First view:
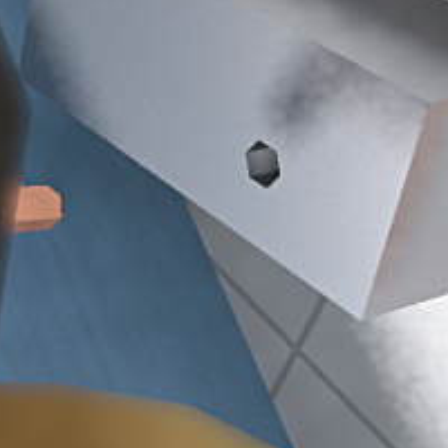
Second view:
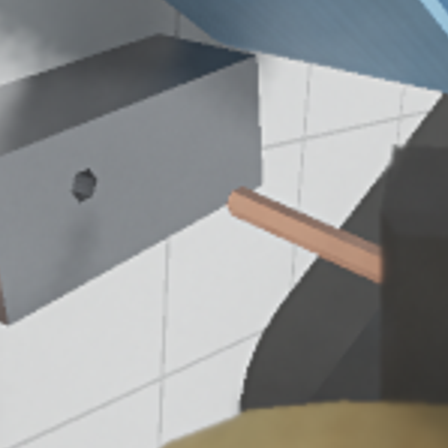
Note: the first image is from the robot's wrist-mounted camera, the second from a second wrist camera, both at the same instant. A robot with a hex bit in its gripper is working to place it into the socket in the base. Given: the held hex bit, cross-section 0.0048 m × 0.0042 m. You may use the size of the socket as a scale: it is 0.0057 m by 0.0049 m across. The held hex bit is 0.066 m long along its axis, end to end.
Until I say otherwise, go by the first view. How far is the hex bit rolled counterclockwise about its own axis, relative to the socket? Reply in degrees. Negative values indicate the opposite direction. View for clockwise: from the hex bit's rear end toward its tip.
1
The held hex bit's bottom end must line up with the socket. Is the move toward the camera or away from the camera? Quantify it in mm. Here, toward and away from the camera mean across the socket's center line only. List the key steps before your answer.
The first view: tip at [50, 207], socket at [262, 164]
The second view: tip at [235, 200], socket at [84, 185]
Let g be the gap along the axis, d the offset away from the first view's camera, and s the offset downward in the first view
s ≈ -0.8 mm
In the first view it looks 22.6 mm out along the axis: 0.73 g + 0.68 d = 22.6
In the second view it looks -4.4 mm across the axis (down is positive): -0.94 d - 0.34 s = -4.4
Solving: g = 26.3 mm, d = 5.0 mm
Final answer: toward, 5.0 mm
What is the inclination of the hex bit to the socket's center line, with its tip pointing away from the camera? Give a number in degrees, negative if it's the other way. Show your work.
If it were straight, the hex bit would be seen about 55° from end-on
It's seen about 50° from end-on
Its rear end leans 55 - 50 = 5° toward the camera, so its tip points away from the camera
Final answer: 5
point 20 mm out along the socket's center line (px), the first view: [124, 197]
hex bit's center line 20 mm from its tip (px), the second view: [346, 250]
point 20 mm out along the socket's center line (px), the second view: [184, 215]
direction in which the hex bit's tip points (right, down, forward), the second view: [-0.87, -0.38, 0.30]
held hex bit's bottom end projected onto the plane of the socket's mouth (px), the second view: [103, 162]
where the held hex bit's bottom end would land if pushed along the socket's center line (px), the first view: [231, 164]
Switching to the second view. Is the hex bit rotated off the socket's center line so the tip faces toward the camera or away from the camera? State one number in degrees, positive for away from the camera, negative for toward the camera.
-5
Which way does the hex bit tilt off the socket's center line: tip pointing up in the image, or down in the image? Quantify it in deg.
up, 7 degrees
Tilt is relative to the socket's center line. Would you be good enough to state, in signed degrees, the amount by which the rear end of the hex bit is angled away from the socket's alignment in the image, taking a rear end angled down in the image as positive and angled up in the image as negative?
+7°
